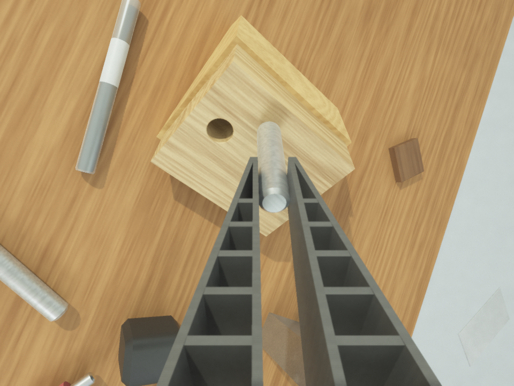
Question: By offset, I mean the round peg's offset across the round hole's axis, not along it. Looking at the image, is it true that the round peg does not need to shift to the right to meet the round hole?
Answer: Yes
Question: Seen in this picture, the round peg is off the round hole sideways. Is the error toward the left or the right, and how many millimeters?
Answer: Toward the right, 19.7 mm
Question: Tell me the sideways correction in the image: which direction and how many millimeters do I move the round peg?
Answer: Left, 19.7 mm
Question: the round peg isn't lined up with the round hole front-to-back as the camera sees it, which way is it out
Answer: forward, toward the camera
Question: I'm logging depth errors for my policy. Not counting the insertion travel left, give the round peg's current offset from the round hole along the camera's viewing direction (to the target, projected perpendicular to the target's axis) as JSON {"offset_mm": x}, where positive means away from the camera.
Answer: {"offset_mm": -4.8}
